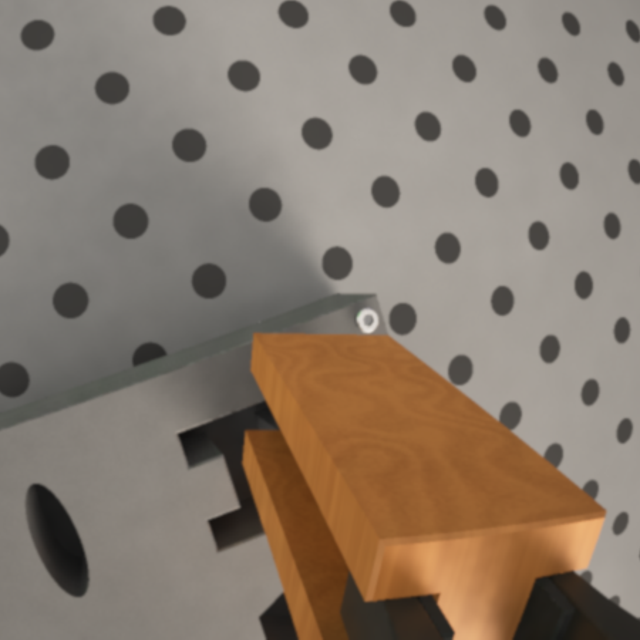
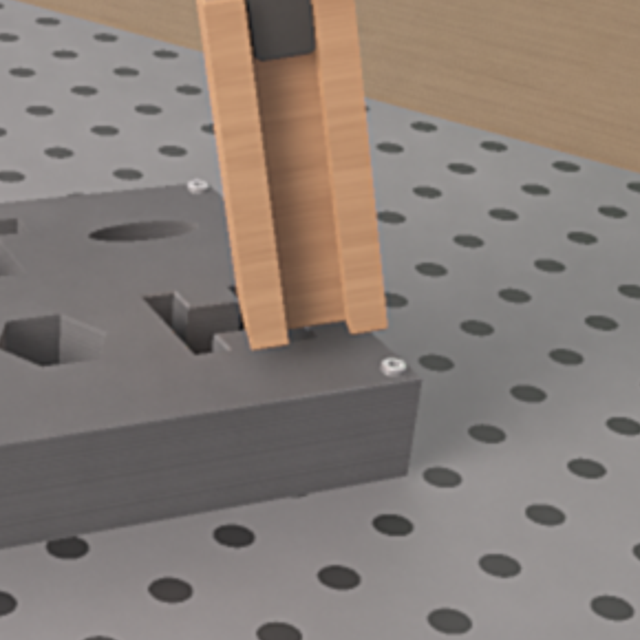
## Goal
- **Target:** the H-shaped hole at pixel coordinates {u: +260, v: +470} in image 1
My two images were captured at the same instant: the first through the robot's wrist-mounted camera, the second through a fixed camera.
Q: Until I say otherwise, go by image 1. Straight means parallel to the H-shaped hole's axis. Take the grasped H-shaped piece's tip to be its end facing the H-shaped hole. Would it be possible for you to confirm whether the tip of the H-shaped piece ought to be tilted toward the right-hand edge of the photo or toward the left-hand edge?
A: It ought to be tilted toward the left-hand edge.
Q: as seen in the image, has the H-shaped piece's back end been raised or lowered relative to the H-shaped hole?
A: it's been lowered.
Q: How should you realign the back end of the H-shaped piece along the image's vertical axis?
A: Tilt it up
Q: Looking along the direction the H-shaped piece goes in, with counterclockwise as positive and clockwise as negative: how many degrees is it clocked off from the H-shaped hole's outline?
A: -20°
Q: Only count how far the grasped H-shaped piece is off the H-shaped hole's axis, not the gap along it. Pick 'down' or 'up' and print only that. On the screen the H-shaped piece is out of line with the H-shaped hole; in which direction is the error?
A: up
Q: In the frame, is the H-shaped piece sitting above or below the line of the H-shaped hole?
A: Above
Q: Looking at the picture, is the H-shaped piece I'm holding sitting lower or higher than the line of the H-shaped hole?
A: higher
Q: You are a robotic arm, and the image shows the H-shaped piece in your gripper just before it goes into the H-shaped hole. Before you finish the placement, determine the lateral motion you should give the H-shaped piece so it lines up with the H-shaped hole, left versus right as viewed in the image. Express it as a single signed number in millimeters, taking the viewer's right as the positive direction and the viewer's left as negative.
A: -11.8 mm
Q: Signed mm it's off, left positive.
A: -11.8 mm
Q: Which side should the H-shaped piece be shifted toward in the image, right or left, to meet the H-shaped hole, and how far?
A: Left, 11.8 mm
